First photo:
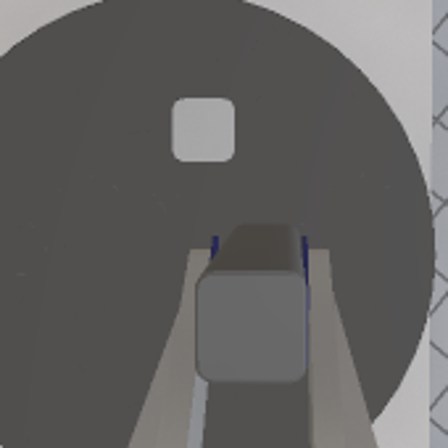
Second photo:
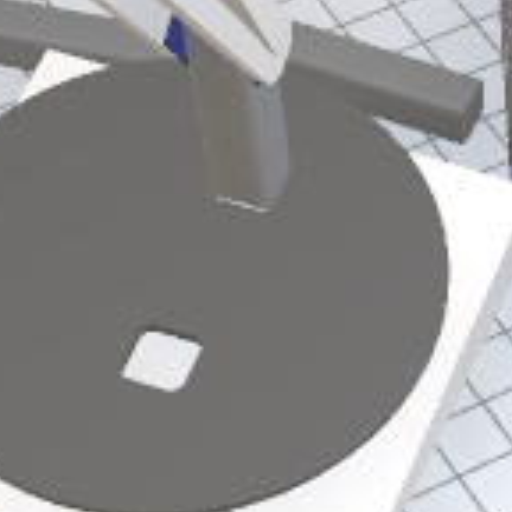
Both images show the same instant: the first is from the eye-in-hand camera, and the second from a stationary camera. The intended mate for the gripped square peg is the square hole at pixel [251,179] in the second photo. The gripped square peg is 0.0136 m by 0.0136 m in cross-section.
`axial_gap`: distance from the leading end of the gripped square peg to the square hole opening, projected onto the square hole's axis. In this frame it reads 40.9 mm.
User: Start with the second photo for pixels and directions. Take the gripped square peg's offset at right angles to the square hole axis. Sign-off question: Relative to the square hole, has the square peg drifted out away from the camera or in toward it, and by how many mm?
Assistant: In toward the camera, 30.9 mm
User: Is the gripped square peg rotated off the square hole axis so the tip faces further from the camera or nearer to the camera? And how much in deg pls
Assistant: 0 degrees
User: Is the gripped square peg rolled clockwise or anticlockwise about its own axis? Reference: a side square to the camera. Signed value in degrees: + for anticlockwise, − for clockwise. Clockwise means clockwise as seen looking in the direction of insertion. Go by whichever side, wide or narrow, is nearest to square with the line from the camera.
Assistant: -30
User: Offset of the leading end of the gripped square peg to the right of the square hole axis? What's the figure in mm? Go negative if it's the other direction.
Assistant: 0.2
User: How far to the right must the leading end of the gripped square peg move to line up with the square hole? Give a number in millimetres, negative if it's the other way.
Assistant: -0.2
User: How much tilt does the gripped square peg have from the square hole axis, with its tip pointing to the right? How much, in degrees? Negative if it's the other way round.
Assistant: 0
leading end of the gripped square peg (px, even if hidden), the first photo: [265, 257]
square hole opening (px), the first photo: [202, 129]
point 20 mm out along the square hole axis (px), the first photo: [196, 127]
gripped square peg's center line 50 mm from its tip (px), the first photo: [259, 286]
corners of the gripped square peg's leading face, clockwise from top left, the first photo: [234, 226], [296, 226], [296, 289], [234, 289]
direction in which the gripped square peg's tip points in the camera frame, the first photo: [0.00, -0.06, 1.00]
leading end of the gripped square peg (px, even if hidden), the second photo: [252, 179]
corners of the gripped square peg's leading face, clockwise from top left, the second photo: [235, 148], [291, 164], [268, 210], [212, 194]
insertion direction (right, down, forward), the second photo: [-0.01, 0.49, 0.87]
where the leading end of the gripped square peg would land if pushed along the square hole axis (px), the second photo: [269, 287]
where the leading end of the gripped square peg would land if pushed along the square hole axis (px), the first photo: [268, 242]
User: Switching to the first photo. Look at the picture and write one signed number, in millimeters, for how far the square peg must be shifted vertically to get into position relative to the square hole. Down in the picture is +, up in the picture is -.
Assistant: -26.7 mm
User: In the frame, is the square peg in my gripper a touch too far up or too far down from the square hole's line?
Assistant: down
